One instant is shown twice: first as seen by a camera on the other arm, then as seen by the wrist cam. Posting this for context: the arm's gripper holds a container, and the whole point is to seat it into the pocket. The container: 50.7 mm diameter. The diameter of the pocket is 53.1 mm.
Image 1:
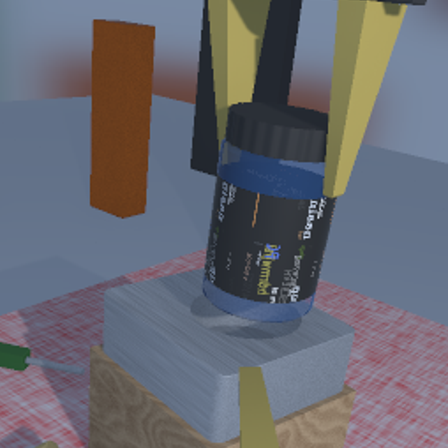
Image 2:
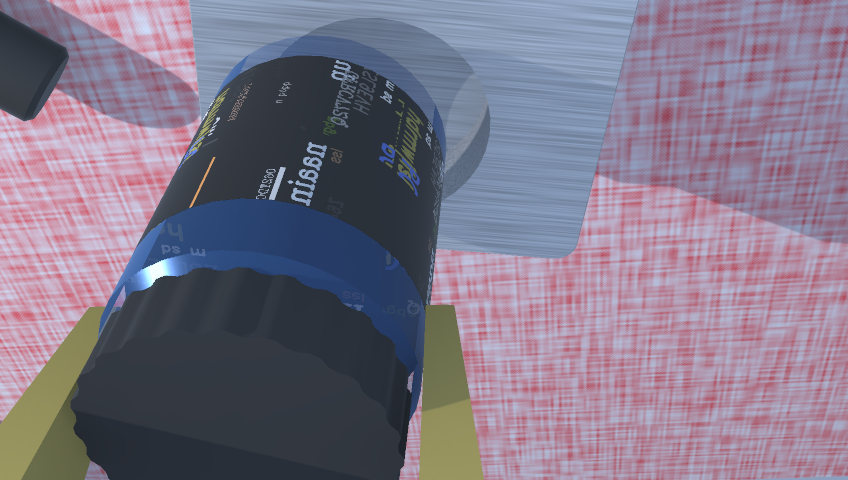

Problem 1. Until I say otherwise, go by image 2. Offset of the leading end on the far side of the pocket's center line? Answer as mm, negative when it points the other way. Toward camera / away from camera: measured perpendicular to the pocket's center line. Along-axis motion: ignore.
-2.0

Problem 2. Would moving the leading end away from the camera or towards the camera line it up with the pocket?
Away

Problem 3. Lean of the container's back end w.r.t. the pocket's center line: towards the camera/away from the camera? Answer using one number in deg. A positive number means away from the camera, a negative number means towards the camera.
1

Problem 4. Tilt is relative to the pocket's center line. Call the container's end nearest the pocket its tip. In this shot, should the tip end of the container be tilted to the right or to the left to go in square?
It should be tilted to the left.

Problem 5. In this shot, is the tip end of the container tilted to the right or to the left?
It's tilted to the right.
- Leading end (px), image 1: [256, 297]
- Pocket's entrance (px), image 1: [245, 312]
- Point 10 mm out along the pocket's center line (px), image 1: [248, 293]
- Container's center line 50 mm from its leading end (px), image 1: [275, 191]
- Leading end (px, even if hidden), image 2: [330, 138]
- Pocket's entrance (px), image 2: [375, 125]
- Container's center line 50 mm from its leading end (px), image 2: [282, 297]
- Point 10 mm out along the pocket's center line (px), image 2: [371, 149]
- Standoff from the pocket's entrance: 12.0 mm
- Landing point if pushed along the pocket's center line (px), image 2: [336, 109]
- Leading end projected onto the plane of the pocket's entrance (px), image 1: [253, 321]
